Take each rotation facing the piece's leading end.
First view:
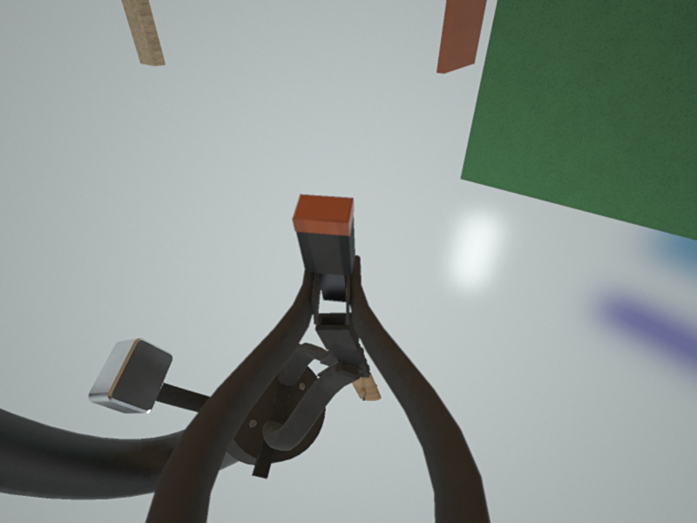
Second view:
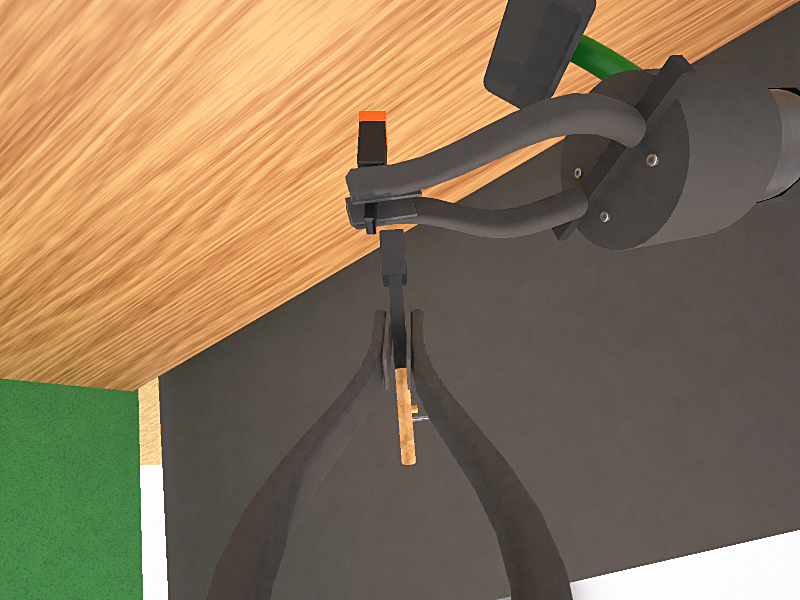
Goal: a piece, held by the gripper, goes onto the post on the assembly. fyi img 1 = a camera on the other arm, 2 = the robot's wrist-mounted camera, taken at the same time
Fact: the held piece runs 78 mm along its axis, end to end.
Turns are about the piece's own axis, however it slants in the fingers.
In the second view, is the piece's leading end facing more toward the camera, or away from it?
Away

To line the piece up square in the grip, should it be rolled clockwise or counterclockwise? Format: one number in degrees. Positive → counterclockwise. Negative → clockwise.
-3
